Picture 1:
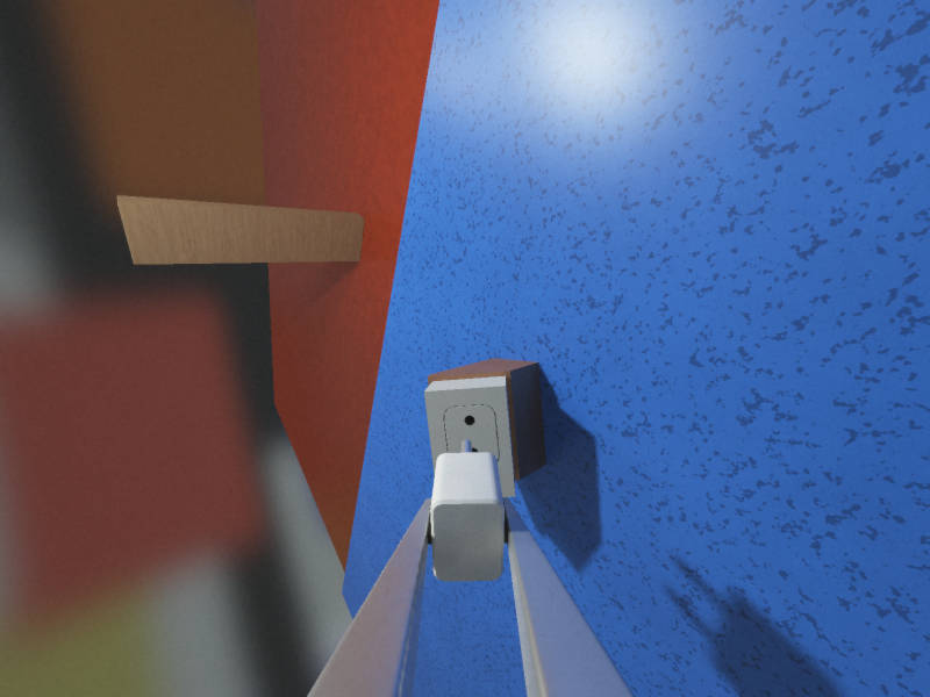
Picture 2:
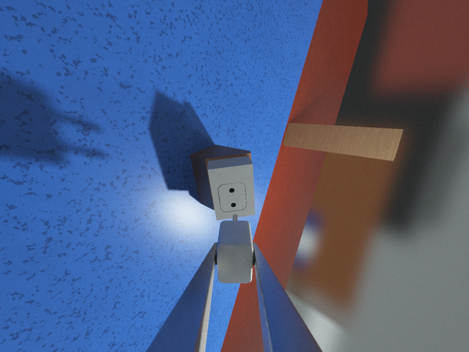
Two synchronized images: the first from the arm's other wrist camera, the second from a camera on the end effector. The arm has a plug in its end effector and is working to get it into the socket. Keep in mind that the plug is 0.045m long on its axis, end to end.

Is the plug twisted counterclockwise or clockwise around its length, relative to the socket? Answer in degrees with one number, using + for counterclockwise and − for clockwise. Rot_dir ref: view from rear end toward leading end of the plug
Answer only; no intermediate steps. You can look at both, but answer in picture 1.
-6
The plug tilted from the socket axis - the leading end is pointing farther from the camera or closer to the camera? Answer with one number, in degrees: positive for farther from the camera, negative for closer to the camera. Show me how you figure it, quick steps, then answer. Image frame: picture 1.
If it were straight, the plug would be seen about 27° from end-on
It's seen about 34° from end-on
Its rear end leans 34 - 27 = 7° farther from the camera, so its leading end points closer to the camera
Answer: -7
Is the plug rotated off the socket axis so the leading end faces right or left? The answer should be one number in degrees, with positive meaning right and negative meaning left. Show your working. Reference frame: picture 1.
Leading end at [466, 461]
30 mm back along its center line: [467, 510]
If it were straight, that would be at [457, 500]
The difference has a component of 12.2 px right
At about 2.75 px/mm, that's 12.2 / 2.75 = 4.4 mm
Its rear end leans asin(4.4 / 30) = 8° that way, so its leading end points left
Answer: -8
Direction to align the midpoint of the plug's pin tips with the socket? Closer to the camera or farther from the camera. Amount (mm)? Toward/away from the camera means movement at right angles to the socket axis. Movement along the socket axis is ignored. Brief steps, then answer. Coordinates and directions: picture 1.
Picture 1: leading end at [466, 461], socket at [471, 436]
Picture 2: leading end at [235, 225], socket at [232, 197]
Let g be the gap along the axis, d the offset away from picture 1's camera, and s the offset to the right in picture 1
s ≈ 0.8 mm
In picture 1 it looks 11.2 mm out along the axis: 0.4 g + 0.92 d = 11.2
In picture 2 it looks 24.3 mm out along the axis: 0.56 g - 0.76 d - 0.32 s = 24.3
Solving: g = 38.0 mm, d = -4.3 mm
Answer: farther, 4.3 mm
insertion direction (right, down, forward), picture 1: [0.12, -0.15, 0.98]
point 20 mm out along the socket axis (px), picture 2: [234, 209]
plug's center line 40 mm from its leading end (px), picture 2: [234, 259]
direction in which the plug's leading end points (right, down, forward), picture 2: [0.01, -0.33, 0.95]
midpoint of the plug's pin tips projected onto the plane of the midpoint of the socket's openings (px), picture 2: [231, 201]
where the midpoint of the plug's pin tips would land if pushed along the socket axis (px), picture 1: [474, 430]
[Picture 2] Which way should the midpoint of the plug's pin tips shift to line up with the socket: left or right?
right
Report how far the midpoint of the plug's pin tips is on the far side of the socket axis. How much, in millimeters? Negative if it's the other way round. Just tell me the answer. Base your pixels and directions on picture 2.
3.7
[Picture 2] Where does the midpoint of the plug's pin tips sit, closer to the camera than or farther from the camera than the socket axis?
farther
